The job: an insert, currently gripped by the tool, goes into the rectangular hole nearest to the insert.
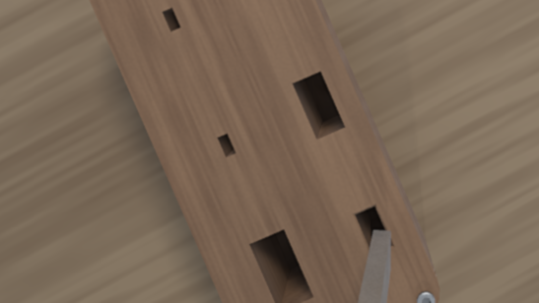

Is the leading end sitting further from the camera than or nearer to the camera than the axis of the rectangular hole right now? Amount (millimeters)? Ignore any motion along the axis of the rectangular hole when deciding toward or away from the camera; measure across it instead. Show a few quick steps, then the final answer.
Leading end at (382, 249), rectangular hole at (373, 230)
Gap along the axis ≈ 2.6 mm
Pushed straight in, it lands at (381, 246)
Its miss has a component of 16.0 px further from the camera
Scale that way ≈ 3.44 px/mm
Offset = 16.0 / 3.44 = 4.7 mm
=> further, 4.7 mm
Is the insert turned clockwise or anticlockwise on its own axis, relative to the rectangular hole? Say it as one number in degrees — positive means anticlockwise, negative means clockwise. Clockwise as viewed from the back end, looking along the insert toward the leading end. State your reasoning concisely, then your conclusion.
Across its leading end, its midline runs from (373, 249) to (390, 249)
Matched to the rectangular hole, that would run from (374, 252) to (390, 246)
So it's rolled about 24° clockwise
=> -24
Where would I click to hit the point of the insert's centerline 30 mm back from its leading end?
(374, 298)
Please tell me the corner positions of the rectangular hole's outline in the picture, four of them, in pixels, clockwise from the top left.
(354, 215), (375, 206), (392, 246), (372, 255)
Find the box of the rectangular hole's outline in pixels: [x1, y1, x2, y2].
[354, 206, 392, 255]
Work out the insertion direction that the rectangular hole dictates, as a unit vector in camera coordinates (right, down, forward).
[0.00, -0.01, 1.00]
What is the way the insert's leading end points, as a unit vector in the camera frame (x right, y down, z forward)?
[0.10, -0.04, 0.99]
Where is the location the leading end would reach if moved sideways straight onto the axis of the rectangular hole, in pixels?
(373, 233)
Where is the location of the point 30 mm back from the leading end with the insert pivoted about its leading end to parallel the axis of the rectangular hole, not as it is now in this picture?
(386, 294)
